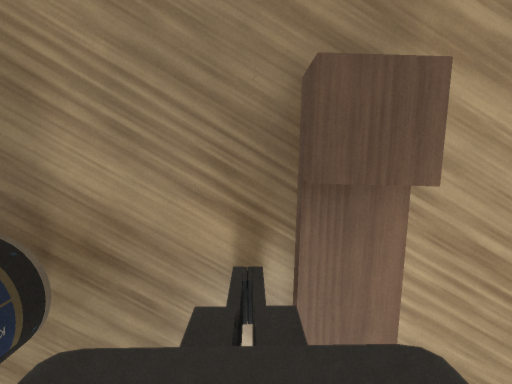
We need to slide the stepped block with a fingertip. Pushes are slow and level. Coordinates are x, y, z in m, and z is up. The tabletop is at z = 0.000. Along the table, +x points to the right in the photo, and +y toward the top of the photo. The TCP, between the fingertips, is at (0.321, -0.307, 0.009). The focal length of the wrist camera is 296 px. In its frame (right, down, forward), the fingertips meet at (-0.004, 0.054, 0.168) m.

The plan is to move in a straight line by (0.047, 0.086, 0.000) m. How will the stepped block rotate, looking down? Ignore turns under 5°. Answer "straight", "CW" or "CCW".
CW
